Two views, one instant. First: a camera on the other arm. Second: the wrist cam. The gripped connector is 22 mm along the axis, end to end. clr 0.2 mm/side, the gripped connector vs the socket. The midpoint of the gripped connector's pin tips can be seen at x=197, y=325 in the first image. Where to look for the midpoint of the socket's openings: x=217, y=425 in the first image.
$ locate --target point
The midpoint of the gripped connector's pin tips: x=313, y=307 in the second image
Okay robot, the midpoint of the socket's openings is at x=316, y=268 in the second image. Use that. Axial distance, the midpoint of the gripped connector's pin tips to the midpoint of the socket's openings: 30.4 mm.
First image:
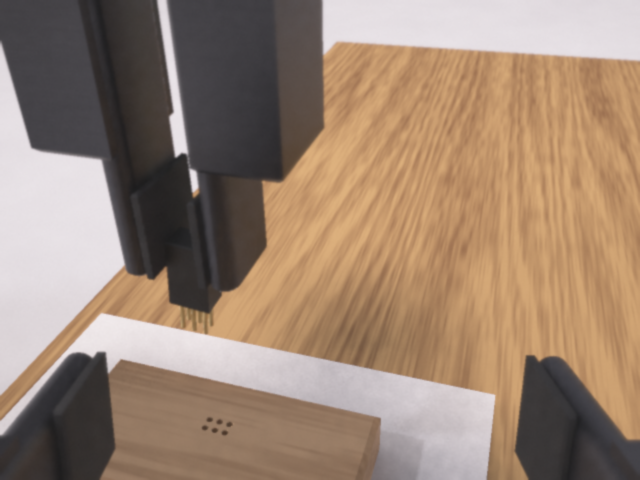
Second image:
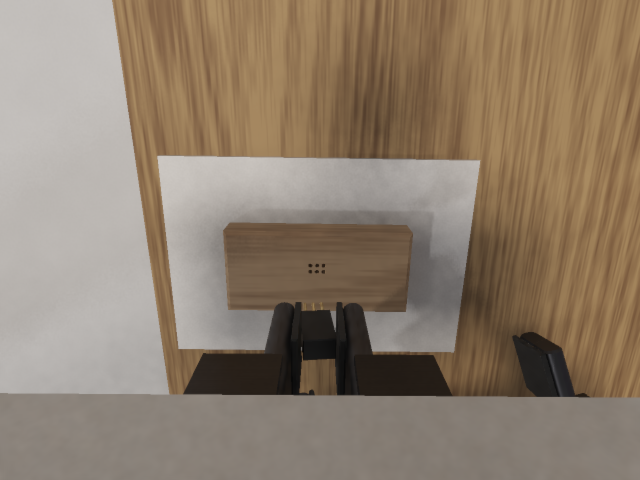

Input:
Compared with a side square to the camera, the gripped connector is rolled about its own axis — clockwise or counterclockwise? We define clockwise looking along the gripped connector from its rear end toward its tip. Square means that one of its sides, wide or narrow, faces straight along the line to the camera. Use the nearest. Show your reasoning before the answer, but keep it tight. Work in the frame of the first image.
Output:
Across its tip, its midline runs from x=184, y=322 to x=210, y=329
Square to the camera, that would run from x=183, y=326 to x=211, y=324
So it's rolled about 28° clockwise
=> Clockwise

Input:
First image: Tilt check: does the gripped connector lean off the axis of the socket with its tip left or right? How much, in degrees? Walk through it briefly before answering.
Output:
Tip at x=197, y=325
10 mm back along its center line: x=195, y=288
If it were straight, that would be at x=191, y=287
The difference has a component of 4.0 px right
At about 5.14 px/mm, that's 4.0 / 5.14 = 0.8 mm
Its rear end leans asin(0.8 / 10) = 5° that way, so its tip points left
=> 5° left

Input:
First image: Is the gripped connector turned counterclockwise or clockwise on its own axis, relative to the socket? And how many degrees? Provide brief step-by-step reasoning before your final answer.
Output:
Across its tip, its midline runs from x=184, y=322 to x=210, y=329
Matched to the socket, that would run from x=184, y=322 to x=210, y=329
So it's rolled about 0°
=> 0°

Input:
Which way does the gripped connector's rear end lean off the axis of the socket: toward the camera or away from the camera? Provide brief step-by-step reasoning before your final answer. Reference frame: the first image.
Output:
If it were straight, the gripped connector would be seen about 50° from end-on
It's seen about 47° from end-on
Its rear end leans 50 - 47 = 3° toward the camera, so its tip points away from the camera
=> Toward

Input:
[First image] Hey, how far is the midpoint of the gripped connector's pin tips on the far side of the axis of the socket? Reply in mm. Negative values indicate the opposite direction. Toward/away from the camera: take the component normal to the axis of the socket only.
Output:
0.5

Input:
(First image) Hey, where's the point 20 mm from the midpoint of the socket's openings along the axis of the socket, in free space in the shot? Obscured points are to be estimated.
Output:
x=207, y=363

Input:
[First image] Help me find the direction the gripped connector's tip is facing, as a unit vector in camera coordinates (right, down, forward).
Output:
[-0.07, 0.82, 0.57]

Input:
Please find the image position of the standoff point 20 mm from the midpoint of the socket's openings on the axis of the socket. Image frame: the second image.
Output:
x=316, y=292

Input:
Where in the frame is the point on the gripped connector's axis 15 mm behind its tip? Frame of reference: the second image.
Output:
x=317, y=334

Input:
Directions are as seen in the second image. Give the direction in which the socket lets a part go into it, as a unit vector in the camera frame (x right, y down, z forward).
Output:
[0.00, -0.30, 0.95]

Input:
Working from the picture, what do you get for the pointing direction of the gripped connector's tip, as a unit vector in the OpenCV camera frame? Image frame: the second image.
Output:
[-0.10, -0.31, 0.95]

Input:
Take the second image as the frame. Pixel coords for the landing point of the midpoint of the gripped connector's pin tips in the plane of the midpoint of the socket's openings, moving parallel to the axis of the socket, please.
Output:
x=314, y=268

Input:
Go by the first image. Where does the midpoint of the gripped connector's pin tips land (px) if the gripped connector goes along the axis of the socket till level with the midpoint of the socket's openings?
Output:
x=213, y=424
